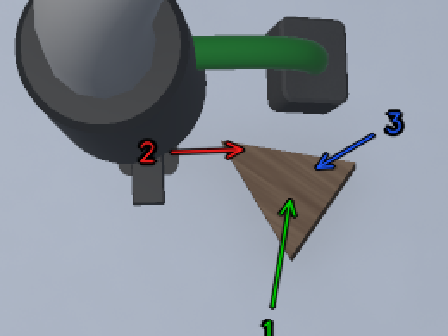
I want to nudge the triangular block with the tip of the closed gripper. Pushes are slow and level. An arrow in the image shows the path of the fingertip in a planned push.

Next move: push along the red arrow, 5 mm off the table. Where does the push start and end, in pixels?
From [171, 152] to [241, 149]

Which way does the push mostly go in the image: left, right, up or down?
right

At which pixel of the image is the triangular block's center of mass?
[289, 189]

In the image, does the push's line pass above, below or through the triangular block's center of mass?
Above it

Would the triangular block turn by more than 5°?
Yes.
